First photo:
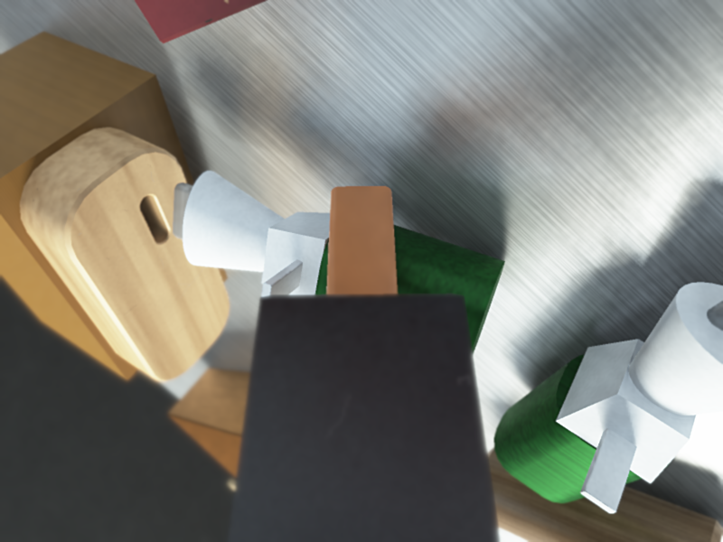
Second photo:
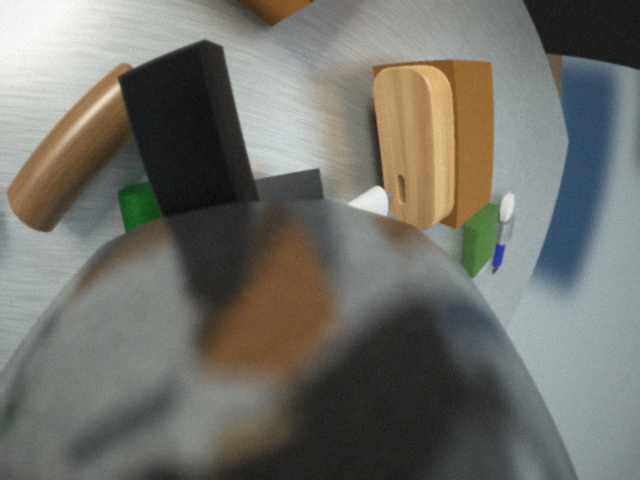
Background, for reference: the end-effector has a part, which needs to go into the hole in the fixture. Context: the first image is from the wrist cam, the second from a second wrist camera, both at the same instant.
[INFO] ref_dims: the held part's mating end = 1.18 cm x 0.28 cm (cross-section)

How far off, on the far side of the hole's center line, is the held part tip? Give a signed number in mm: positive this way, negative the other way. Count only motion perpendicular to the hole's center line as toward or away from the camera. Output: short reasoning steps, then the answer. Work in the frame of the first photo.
The first photo: tip at (177, 209), hole at (155, 220)
The second photo: tip at (388, 201), hole at (401, 189)
Let g be the gap along the axis, d the offset away from the first photo's camera, and s the offset downward in the first photo
s ≈ -3.9 mm
In the first photo it looks 2.6 mm out along the axis: 0.75 g + 0.66 d + 0.01 s = 2.6
In the second photo it looks 2.0 mm across the axis (down is positive): -1.0 d + 0.07 s = 2.0
Solving: g = 5.5 mm, d = -2.3 mm
=> -2.3
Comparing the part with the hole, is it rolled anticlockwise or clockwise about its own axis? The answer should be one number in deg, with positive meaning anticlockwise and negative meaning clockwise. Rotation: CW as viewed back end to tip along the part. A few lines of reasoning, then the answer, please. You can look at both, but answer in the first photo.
Across its tip, its midline runs from (176, 234) to (178, 183)
Matched to the hole, that would run from (184, 228) to (169, 189)
So it's rolled about 27° clockwise
=> -27
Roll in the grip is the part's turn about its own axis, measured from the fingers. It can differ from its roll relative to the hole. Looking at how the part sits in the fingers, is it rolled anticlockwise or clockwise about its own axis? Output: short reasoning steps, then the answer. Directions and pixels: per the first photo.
Across its tip, its midline runs from (176, 234) to (178, 183)
Square in the fingers, that would run from (184, 228) to (169, 189)
So it's rolled about 27° clockwise
=> clockwise
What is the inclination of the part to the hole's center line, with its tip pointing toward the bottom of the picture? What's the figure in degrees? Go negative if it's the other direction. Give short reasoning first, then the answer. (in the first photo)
Tip at (177, 209)
50 mm back along its center line: (413, 294)
If it were straight, that would be at (396, 319)
The difference has a component of 30.9 px toward the top of the picture
At about 5.89 px/mm, that's 30.9 / 5.89 = 5.2 mm
Its back end leans asin(5.2 / 50) = 6° that way, so its tip points toward the bottom of the picture
=> 6
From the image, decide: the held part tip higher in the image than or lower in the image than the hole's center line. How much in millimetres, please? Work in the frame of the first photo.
3.9 mm higher
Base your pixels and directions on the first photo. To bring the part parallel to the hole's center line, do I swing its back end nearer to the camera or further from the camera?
nearer
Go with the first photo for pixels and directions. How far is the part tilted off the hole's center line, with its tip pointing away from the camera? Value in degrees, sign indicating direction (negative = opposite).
-5
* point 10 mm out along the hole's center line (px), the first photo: (191, 239)
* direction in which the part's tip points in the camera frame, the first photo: [-0.91, -0.32, 0.27]
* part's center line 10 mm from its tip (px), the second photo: (369, 208)
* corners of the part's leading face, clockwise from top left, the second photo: (390, 190), (394, 194), (387, 212), (384, 207)
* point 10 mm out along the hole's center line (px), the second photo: (384, 198)
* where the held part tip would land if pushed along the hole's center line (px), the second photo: (397, 196)
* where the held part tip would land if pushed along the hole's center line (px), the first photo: (158, 199)
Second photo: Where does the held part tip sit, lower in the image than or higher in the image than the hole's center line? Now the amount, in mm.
2.0 mm lower
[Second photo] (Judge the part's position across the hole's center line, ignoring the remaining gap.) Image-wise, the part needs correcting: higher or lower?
Higher
